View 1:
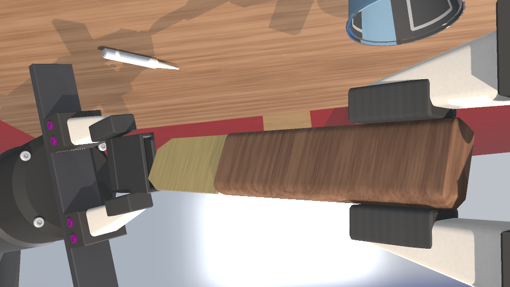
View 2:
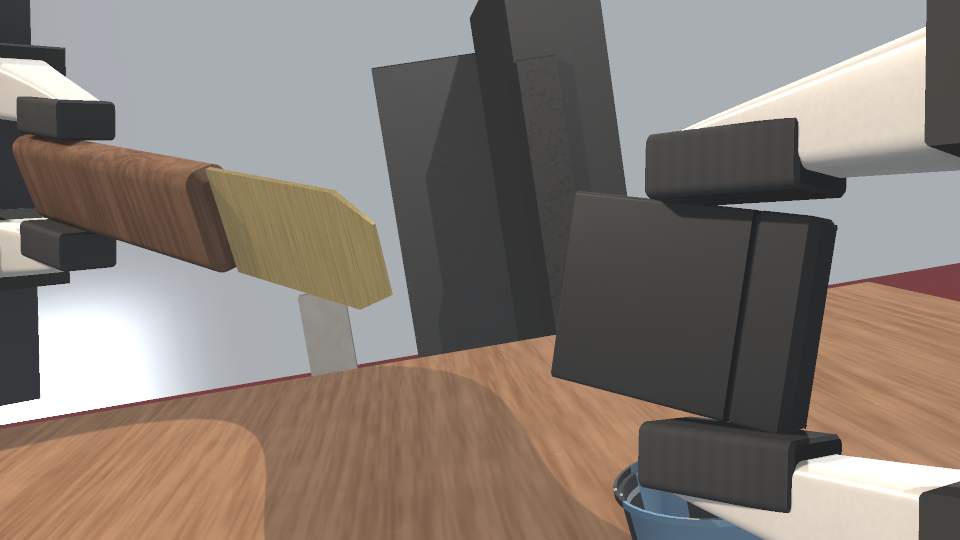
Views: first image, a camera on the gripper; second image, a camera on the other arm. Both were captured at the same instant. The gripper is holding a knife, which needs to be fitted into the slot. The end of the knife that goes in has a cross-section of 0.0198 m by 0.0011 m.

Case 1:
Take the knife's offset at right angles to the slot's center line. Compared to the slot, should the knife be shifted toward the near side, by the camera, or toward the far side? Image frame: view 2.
Toward the far side, 13 mm.

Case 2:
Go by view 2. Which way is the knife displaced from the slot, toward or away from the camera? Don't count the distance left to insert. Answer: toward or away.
toward

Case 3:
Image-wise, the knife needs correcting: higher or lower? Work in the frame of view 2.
Higher

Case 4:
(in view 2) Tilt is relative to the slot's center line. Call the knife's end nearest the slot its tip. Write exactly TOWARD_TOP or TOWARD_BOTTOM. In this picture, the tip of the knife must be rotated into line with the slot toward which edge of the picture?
TOWARD_TOP
